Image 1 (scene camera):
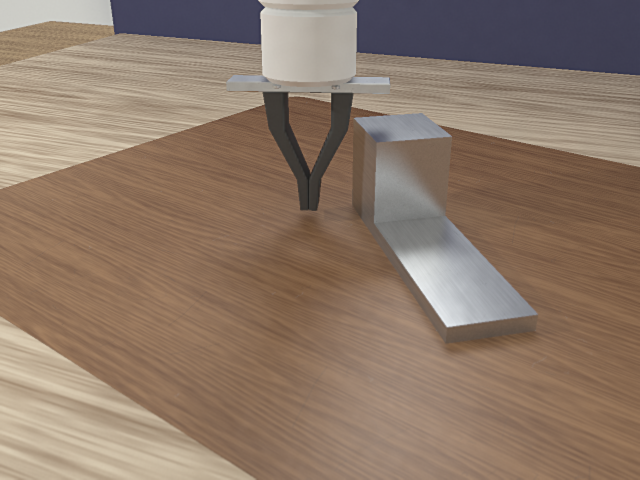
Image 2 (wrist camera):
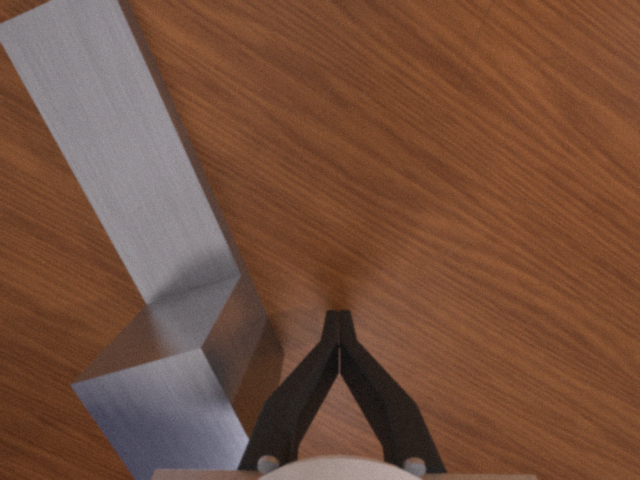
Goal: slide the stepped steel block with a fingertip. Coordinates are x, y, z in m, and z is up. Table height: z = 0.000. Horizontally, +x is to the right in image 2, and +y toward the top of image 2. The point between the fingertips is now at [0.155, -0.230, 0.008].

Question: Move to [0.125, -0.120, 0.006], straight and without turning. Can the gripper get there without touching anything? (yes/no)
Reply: yes

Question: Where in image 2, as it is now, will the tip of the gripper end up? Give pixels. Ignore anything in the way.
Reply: [261, 56]

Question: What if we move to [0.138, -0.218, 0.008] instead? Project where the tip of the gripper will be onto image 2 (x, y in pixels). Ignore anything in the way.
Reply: [300, 301]

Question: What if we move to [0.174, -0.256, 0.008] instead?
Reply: [378, 375]

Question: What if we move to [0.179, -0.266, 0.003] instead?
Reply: [386, 385]

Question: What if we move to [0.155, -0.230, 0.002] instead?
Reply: [338, 320]

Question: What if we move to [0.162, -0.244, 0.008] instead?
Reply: [352, 353]
